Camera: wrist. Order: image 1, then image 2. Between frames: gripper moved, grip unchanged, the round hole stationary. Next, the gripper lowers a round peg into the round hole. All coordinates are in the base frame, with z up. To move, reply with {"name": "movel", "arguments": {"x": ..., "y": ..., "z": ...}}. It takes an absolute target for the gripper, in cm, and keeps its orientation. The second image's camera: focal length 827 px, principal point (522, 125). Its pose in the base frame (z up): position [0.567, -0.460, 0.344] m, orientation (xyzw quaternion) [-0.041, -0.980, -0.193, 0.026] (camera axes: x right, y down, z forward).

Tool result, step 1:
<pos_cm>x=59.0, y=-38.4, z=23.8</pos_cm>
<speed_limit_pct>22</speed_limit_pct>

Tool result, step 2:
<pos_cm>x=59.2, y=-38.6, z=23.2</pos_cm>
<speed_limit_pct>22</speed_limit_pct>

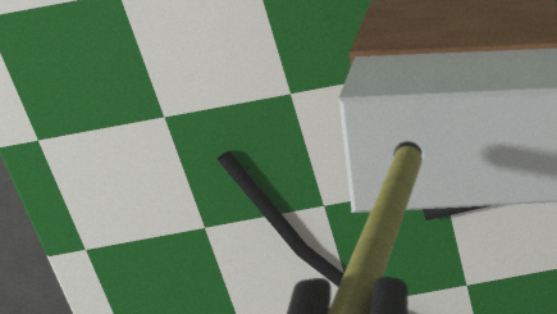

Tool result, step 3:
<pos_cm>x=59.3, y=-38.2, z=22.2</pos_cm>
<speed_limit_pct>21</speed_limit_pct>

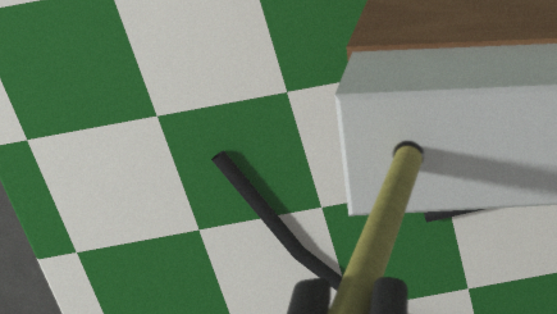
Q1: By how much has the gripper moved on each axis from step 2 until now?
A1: x=0.1, y=0.4, z=-1.0

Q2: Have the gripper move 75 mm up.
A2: {"name": "movel", "arguments": {"x": 59.3, "y": -38.2, "z": 29.7}}

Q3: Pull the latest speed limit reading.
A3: 21%
